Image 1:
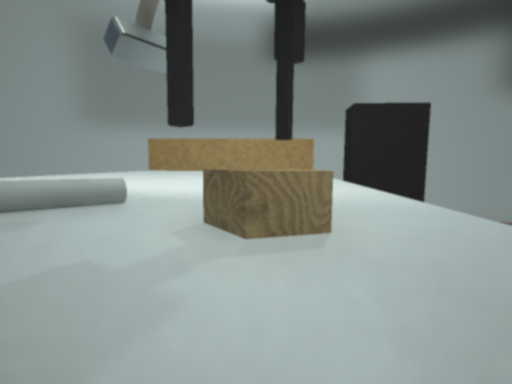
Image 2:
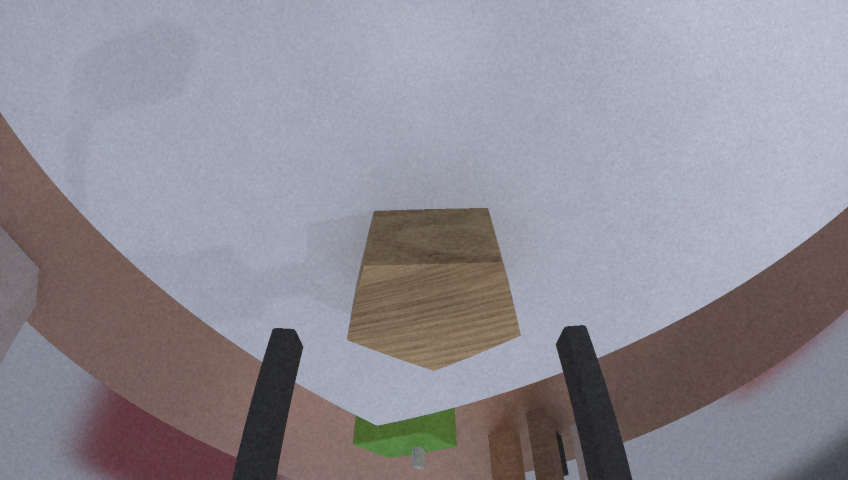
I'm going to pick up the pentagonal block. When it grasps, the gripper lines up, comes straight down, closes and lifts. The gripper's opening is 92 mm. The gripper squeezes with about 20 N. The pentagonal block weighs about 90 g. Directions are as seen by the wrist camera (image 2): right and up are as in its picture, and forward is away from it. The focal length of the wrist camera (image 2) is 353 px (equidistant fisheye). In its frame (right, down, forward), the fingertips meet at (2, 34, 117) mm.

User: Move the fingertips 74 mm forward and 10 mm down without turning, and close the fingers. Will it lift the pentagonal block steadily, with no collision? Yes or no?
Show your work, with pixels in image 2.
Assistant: Open fingertips: (345, 318) and (509, 317)
Their height above the table: 7 mm
Way in: clear.
The fingers overlap it by 28 mm from their tips.
They meet a corner or a slope.
That's too steep for friction to hold.
Answer: No
